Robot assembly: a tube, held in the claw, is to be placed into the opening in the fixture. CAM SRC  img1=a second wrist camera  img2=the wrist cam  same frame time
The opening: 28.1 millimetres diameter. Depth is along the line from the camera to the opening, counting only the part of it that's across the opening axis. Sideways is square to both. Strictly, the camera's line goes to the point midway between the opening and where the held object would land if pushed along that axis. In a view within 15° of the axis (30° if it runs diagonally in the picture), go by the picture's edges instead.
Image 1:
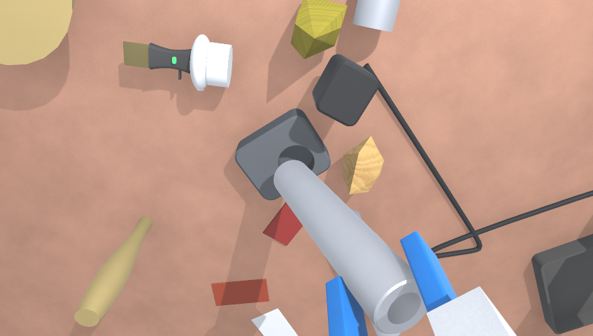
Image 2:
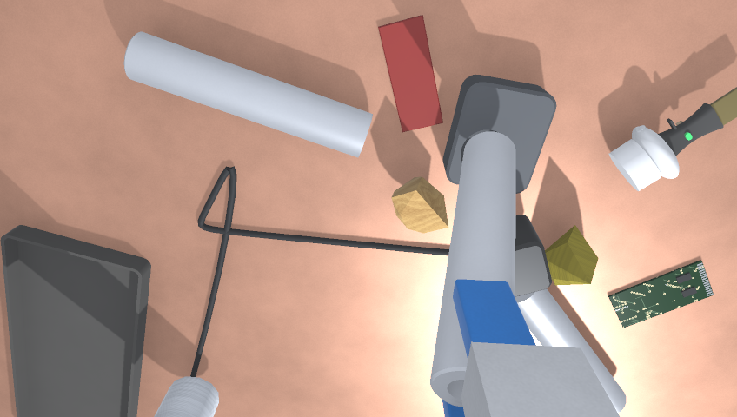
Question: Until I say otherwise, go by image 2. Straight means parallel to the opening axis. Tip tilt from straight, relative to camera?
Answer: 8° toward the camera.

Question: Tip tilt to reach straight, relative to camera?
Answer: 8° away from the camera.

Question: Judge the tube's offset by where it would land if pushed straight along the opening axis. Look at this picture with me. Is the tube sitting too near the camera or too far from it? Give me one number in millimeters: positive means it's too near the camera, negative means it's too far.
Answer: +5.8 mm

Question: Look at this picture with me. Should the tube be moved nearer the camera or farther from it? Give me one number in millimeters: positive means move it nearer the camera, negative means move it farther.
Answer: -5.8 mm

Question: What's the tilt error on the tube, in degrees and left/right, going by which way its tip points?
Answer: 17° right
